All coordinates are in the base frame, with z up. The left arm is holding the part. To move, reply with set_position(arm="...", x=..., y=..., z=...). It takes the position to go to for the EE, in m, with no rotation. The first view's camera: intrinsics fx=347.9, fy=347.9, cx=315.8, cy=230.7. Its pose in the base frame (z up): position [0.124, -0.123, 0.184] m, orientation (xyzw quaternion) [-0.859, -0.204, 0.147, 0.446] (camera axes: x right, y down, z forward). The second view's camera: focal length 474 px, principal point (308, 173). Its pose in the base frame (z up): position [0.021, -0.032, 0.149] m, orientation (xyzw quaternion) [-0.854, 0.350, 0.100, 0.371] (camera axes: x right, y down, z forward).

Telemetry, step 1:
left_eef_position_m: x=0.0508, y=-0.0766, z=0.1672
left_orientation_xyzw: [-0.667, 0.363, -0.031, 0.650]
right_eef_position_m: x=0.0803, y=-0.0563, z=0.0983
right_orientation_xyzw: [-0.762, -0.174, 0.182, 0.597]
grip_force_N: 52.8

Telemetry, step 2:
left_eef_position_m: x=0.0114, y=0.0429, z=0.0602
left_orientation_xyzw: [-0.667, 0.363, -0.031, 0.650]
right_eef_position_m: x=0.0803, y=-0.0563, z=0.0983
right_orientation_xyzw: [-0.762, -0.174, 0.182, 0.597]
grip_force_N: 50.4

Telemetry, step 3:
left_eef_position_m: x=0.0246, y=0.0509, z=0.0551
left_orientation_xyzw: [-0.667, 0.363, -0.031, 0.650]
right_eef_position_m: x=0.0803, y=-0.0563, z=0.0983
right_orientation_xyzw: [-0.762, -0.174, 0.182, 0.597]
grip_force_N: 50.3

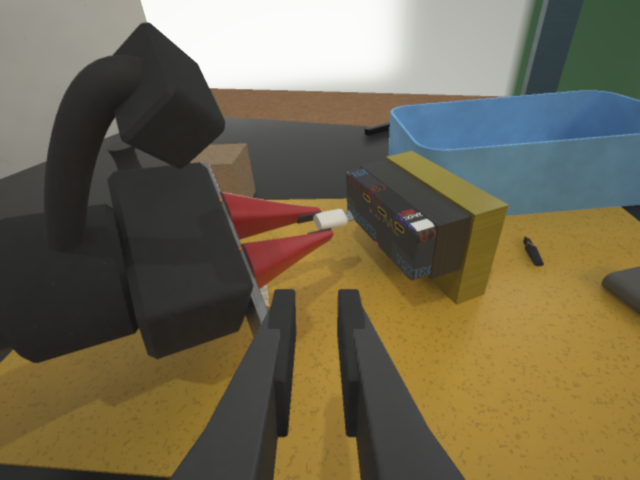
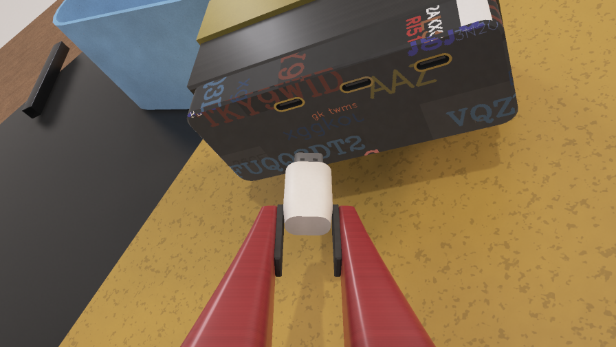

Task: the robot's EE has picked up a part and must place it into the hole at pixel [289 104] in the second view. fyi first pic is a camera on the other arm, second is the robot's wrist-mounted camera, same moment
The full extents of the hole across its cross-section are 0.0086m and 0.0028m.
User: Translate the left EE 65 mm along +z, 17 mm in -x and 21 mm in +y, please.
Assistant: set_position(arm="left", x=0.0076, y=0.0719, z=0.1201)

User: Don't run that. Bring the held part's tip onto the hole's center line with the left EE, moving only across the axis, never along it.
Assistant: set_position(arm="left", x=0.0220, y=0.0531, z=0.0641)
